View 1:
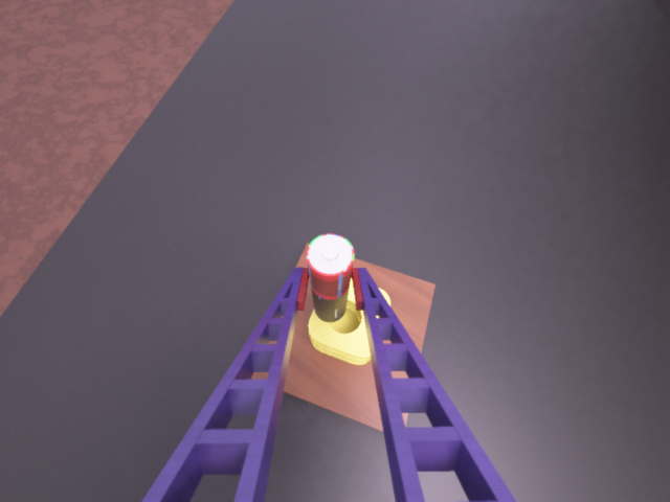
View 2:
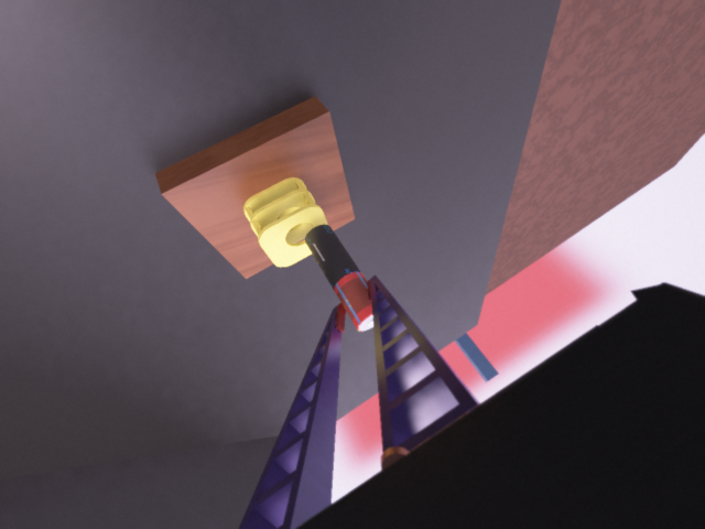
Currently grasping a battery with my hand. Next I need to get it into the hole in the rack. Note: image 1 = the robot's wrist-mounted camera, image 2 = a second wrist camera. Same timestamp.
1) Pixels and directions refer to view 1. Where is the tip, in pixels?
(330, 306)

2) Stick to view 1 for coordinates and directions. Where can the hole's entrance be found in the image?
(344, 316)

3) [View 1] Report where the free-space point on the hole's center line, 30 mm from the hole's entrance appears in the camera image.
(347, 299)

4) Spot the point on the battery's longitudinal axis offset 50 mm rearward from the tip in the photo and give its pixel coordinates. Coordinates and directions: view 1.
(330, 270)

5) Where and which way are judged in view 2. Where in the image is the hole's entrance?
(300, 234)

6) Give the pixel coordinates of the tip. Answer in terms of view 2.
(318, 235)

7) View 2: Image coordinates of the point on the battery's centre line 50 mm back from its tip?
(358, 298)

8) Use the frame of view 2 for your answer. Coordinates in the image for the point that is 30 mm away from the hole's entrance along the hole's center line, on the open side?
(322, 270)

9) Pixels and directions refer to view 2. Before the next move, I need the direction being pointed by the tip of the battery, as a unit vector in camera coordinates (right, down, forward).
[-0.49, -0.72, 0.49]

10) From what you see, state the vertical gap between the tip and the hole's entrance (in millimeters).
6 mm

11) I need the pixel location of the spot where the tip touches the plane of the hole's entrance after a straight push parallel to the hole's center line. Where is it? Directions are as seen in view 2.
(313, 228)

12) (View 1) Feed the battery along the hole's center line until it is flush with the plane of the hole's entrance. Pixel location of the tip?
(330, 310)
